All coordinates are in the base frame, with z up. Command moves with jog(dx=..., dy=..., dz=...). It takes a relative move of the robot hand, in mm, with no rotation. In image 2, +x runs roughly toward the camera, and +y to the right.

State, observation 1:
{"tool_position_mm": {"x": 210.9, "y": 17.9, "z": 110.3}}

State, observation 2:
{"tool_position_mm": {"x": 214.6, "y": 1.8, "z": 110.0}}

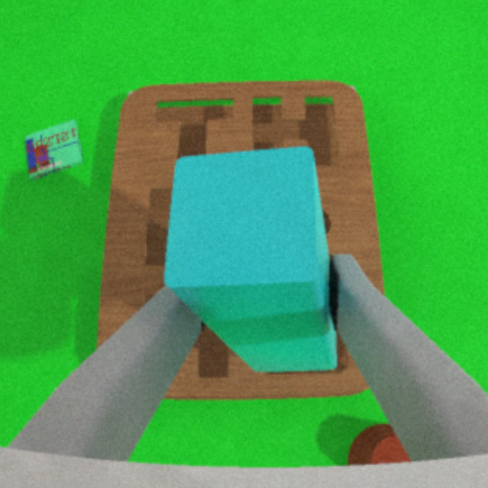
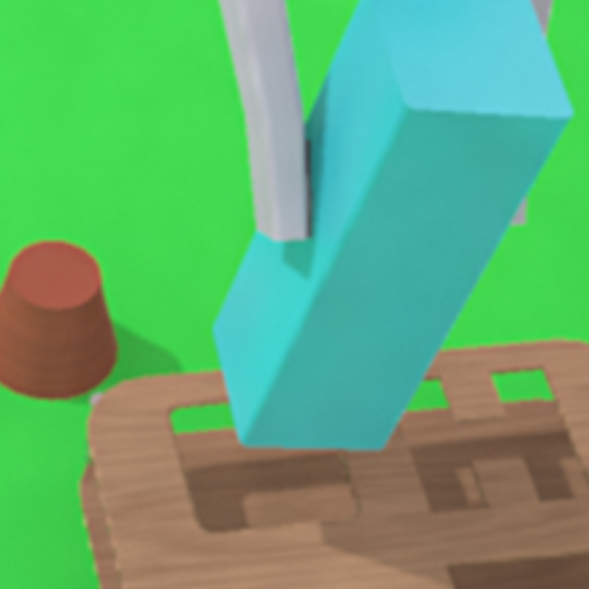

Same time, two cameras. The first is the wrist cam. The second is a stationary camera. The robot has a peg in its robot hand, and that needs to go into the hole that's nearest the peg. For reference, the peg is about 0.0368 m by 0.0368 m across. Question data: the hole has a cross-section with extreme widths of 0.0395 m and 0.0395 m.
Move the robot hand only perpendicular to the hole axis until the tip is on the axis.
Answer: jog(dx=5.0, dy=-5.0, dz=0.0)

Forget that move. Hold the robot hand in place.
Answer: jog(dx=0.0, dy=0.0, dz=0.0)
